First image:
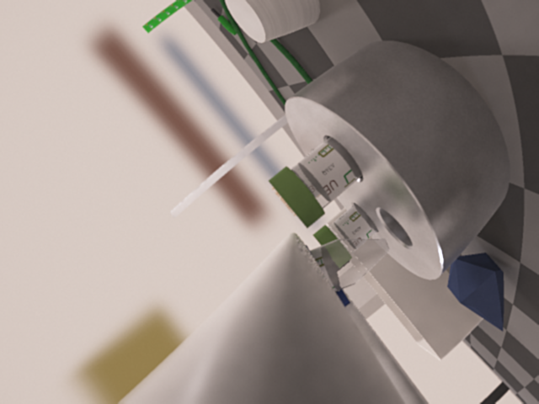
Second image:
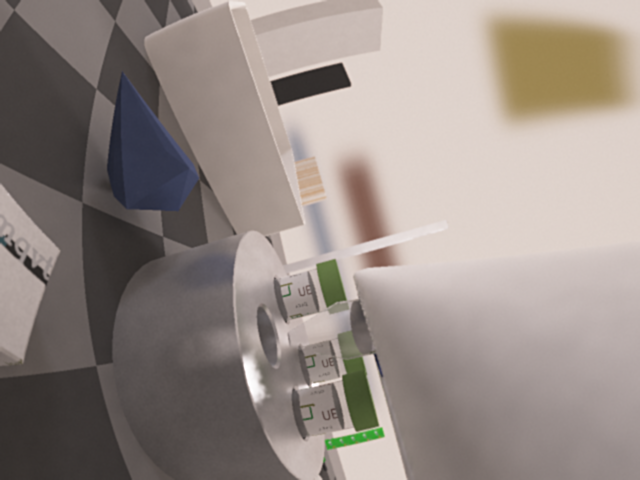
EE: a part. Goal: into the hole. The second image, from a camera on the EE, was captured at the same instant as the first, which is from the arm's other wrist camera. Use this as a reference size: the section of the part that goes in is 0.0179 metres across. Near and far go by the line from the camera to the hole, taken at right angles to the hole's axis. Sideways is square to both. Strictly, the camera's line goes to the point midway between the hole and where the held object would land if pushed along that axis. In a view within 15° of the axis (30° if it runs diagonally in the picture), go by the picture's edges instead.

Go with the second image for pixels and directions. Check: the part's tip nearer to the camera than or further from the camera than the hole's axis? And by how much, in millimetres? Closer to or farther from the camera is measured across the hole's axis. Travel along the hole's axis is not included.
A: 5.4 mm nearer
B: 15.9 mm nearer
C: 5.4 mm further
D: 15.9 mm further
A

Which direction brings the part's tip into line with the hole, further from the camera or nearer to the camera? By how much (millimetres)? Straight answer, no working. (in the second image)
5.4 mm further

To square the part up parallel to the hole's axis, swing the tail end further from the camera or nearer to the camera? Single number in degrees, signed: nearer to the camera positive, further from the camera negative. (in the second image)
20

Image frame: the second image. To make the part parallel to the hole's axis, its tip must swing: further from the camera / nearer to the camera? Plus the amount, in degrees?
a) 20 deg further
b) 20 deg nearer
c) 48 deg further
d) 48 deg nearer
a

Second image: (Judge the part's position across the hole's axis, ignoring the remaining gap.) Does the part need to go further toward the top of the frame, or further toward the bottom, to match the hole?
Further toward the top

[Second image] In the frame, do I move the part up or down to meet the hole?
up
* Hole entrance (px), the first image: (394, 228)
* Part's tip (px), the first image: (387, 244)
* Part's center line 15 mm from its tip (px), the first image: (349, 260)
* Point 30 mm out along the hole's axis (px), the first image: (334, 280)
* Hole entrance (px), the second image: (269, 335)
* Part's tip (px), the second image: (289, 339)
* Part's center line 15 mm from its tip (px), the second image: (338, 331)
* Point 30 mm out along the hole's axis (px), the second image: (363, 312)
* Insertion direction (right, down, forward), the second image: [-0.96, 0.27, 0.03]
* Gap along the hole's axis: 7.0 mm
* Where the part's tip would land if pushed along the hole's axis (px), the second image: (266, 344)
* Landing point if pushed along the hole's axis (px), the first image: (401, 231)
